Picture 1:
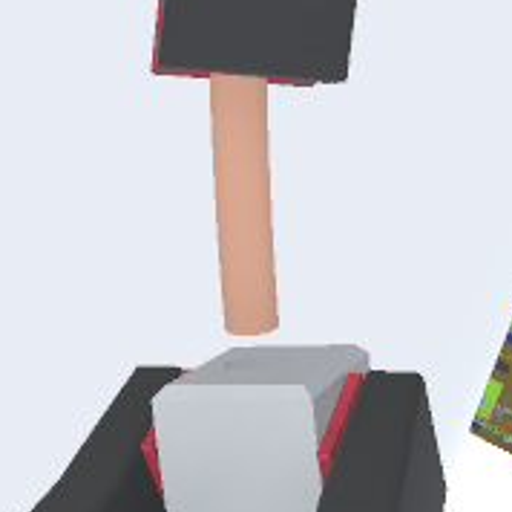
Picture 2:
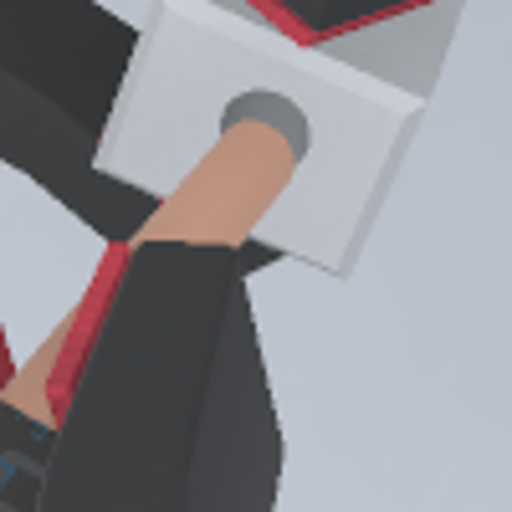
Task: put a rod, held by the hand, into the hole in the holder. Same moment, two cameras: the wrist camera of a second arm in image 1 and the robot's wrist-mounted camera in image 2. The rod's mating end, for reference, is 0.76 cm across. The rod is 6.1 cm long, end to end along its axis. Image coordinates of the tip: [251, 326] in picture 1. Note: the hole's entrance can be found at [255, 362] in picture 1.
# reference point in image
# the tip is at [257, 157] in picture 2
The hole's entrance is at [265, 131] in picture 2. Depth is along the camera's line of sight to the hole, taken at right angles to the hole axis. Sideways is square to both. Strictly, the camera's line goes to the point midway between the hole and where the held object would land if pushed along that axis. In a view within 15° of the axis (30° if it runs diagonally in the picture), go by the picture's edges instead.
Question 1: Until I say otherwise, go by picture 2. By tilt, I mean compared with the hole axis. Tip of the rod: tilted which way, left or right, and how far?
8° to the right
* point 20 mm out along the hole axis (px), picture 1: [243, 215]
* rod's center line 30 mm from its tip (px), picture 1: [238, 105]
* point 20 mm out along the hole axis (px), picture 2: [213, 239]
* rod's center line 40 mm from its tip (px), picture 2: [63, 394]
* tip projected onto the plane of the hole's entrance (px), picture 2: [269, 132]
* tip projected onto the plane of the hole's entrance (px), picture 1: [255, 362]

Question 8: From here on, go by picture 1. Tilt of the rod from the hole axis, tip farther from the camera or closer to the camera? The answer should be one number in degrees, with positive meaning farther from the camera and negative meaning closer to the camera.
9

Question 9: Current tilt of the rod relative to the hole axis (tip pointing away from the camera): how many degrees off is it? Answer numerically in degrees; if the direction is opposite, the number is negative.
9
